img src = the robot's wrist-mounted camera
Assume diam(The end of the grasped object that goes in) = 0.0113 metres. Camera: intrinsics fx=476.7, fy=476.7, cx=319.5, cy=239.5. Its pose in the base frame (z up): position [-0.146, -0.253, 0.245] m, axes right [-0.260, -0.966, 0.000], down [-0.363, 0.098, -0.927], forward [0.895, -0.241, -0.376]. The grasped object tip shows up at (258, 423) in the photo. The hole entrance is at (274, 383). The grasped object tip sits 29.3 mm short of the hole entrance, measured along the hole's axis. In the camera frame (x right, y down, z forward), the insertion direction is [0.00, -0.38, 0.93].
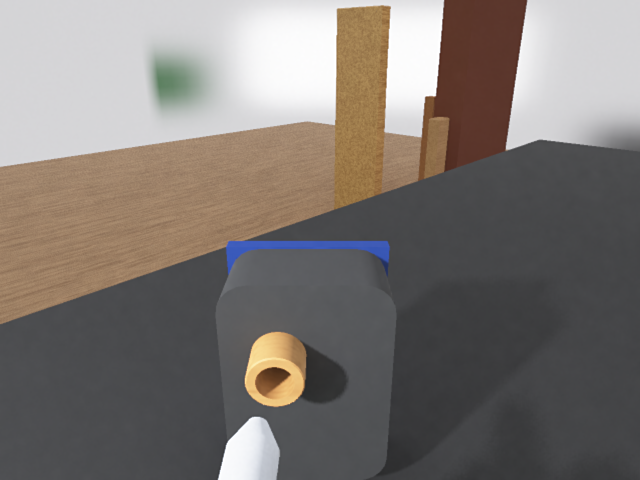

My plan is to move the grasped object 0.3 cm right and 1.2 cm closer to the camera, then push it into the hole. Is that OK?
No. That move goes the wrong way. Tilt the grasped object's rear end 9.3° closer to the camera, pivoting on its tip. Move the grasped object 0.3 cm right and 1.2 cm farther from the camera. Then push it straight in.
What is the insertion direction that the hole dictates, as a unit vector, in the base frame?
[0.97, -0.26, 0.00]
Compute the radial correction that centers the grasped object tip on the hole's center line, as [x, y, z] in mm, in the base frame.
[-0.2, -0.7, -12.6]
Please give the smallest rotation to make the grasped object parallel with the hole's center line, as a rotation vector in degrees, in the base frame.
[2, 9, 3]
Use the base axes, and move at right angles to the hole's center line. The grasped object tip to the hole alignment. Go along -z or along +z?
-z
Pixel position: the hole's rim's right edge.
(294, 386)
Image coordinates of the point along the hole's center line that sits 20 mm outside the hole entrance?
(267, 435)
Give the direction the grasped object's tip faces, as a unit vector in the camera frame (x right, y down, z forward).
[0.04, -0.52, 0.86]
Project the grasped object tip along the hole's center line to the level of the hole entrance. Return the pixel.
(270, 346)
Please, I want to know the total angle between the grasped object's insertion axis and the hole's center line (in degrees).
9.3°
